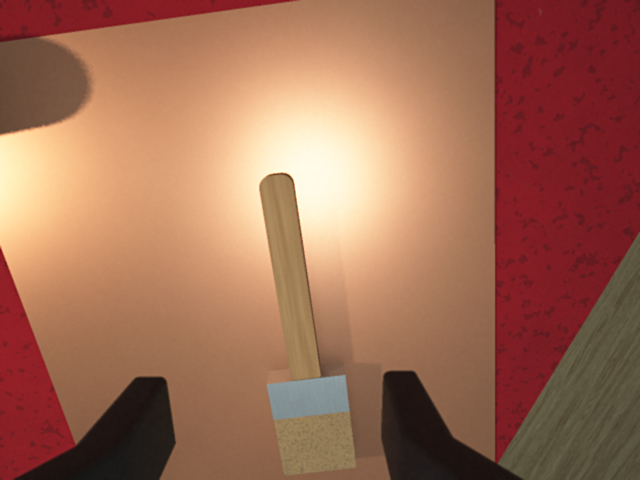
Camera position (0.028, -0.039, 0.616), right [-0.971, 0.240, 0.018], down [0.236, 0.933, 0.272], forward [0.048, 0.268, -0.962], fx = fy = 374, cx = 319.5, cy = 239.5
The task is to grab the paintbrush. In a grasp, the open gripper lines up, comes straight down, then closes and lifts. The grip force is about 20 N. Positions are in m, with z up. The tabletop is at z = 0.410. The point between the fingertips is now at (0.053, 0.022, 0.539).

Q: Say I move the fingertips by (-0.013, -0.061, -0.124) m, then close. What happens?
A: The fingers miss it, and close on air.

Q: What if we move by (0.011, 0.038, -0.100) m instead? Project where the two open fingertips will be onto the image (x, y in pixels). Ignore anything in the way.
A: (246, 340) and (343, 338)

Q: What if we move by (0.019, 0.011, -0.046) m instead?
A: (177, 360) and (314, 357)

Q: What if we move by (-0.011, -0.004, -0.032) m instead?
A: (235, 322) and (394, 319)

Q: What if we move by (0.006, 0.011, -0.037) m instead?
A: (205, 366) and (352, 363)
